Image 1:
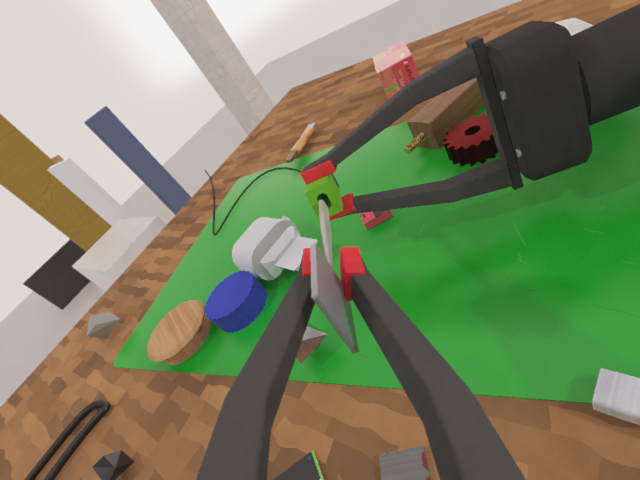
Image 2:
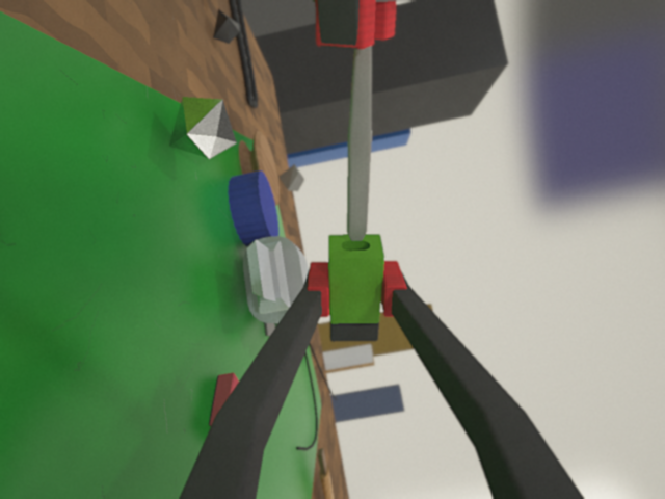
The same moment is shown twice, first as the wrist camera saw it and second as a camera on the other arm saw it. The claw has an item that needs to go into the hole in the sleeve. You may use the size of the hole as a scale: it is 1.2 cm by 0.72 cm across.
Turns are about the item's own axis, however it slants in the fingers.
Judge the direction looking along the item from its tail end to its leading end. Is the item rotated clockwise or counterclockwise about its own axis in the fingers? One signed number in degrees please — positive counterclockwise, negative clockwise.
+30
